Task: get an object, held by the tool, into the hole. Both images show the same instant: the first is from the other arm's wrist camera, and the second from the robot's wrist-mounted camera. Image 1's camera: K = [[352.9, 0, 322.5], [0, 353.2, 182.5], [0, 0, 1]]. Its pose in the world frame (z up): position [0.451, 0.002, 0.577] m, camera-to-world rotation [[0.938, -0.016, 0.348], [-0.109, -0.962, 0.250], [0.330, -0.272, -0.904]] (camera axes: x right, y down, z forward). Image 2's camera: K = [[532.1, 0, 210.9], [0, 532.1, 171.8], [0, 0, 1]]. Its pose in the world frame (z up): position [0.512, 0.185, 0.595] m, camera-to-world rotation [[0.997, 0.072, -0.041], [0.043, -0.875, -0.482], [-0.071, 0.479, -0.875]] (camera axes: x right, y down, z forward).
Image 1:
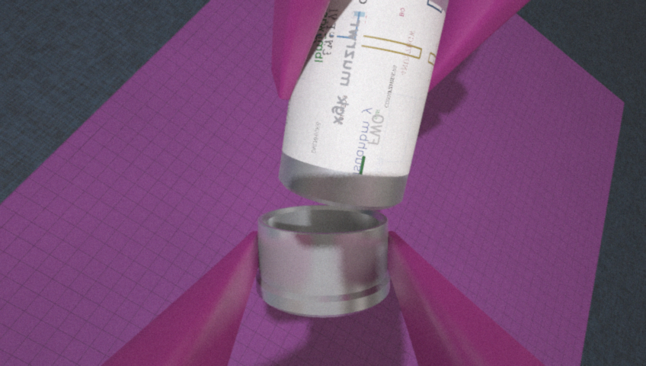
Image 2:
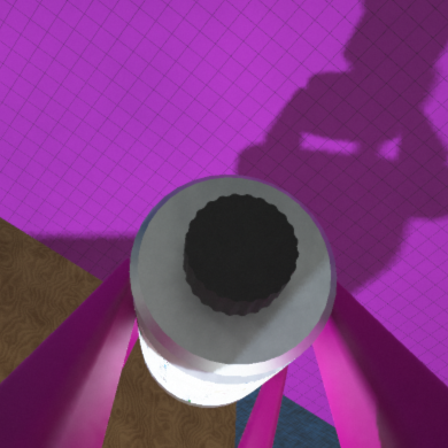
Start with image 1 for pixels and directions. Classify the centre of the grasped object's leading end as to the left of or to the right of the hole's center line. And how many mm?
7 mm right

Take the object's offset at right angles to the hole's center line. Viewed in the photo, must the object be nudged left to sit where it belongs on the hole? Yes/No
Yes

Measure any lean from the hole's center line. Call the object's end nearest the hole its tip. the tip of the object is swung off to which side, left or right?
left

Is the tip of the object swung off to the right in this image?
No.

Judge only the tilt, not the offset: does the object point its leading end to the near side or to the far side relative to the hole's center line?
far side

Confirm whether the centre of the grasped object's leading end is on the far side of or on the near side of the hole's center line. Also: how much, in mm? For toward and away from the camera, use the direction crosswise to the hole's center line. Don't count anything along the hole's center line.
22 mm to the near side

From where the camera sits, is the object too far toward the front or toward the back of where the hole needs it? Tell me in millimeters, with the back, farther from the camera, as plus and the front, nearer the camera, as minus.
-22 mm
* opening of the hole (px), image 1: (322, 216)
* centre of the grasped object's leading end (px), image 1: (339, 189)
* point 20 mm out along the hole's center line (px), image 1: (322, 174)
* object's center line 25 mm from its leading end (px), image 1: (351, 127)
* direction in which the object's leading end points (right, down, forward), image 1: [-0.16, 0.96, 0.24]
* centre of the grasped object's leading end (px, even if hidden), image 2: (207, 336)
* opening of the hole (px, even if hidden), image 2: (216, 298)
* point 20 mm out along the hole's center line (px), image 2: (215, 276)
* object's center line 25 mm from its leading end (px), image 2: (213, 320)
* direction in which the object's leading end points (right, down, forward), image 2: [-0.08, 0.47, 0.88]
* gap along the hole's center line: 16 mm
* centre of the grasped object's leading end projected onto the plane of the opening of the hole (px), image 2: (208, 351)
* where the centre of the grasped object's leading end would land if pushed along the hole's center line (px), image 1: (339, 228)
